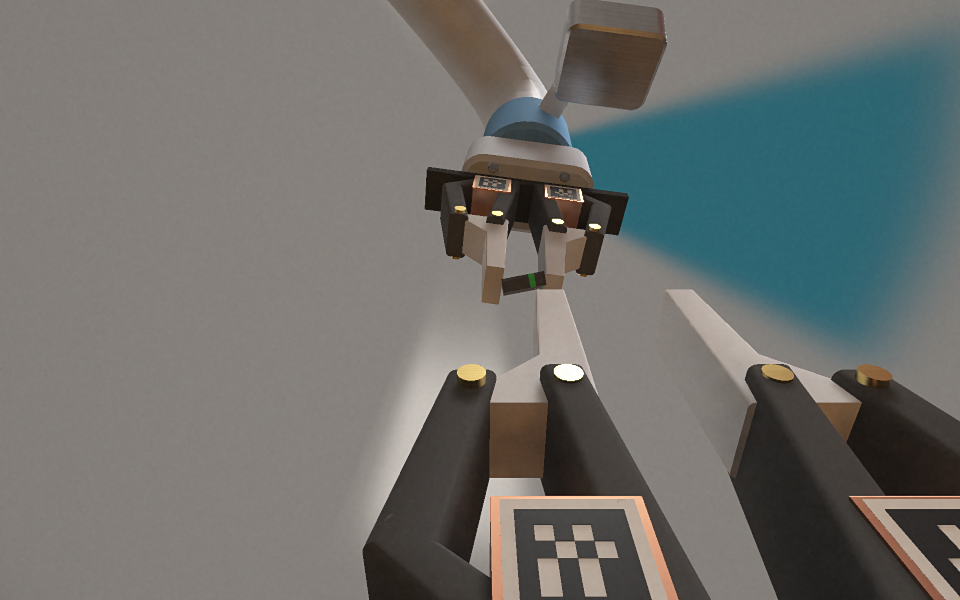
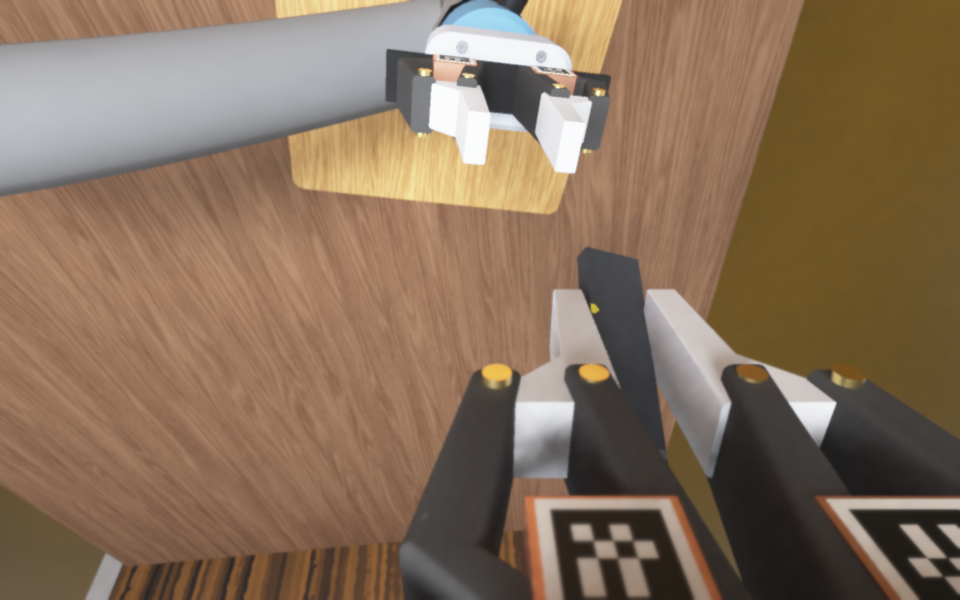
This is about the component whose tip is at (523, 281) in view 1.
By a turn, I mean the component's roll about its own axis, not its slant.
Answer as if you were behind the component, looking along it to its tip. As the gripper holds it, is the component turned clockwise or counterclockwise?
clockwise
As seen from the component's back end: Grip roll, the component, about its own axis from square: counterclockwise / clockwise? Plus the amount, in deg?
clockwise, 19 degrees
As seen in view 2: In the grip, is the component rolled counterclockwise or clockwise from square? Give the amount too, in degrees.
clockwise, 19 degrees
